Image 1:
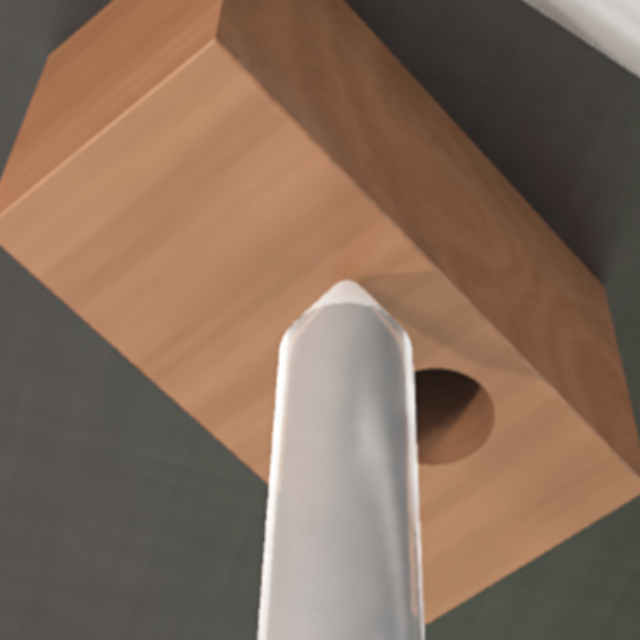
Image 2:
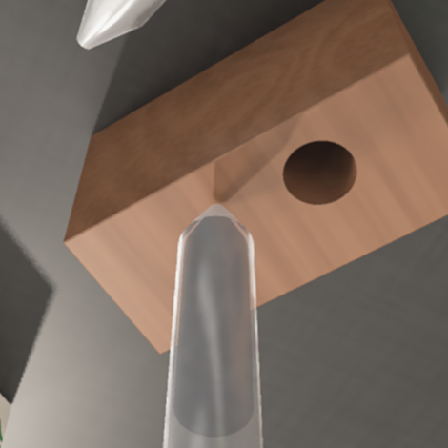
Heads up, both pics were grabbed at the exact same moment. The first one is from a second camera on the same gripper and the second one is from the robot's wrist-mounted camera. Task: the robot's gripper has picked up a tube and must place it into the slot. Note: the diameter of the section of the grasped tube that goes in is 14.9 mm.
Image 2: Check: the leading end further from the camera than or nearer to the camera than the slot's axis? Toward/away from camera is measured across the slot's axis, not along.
Further
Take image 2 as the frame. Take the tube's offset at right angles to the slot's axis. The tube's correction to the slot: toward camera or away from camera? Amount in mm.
Toward camera, 6.0 mm.
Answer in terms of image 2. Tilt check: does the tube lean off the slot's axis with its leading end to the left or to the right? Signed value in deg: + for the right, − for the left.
0
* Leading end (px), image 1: (347, 293)
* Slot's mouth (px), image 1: (434, 417)
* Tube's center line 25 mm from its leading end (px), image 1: (345, 420)
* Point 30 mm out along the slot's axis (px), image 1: (443, 579)
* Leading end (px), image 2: (216, 211)
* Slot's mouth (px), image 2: (319, 173)
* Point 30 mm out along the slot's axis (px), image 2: (334, 256)
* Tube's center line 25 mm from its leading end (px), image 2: (215, 282)
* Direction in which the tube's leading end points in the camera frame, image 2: [0.00, -0.54, 0.84]
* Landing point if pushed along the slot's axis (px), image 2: (216, 205)
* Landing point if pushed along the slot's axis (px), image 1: (347, 283)
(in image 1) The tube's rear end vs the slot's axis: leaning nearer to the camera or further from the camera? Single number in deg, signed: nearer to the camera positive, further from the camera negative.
0
